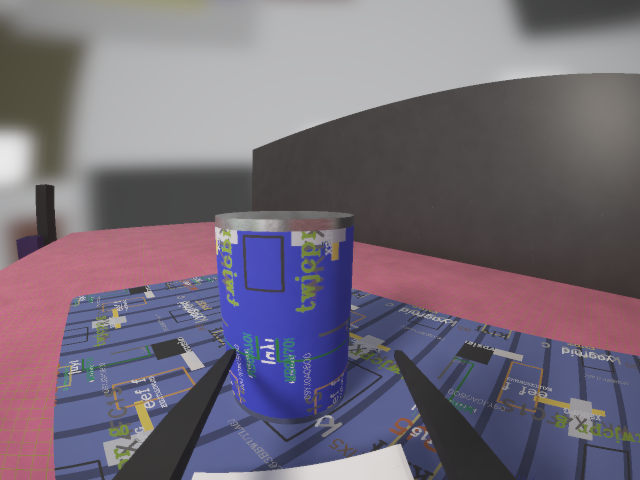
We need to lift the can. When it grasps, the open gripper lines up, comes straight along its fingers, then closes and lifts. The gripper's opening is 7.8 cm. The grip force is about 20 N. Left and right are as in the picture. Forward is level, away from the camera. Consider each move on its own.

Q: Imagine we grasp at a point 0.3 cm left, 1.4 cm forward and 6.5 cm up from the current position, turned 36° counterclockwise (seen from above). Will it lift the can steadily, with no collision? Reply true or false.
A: false

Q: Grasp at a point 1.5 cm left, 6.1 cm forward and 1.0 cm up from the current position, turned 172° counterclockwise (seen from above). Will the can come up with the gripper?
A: No
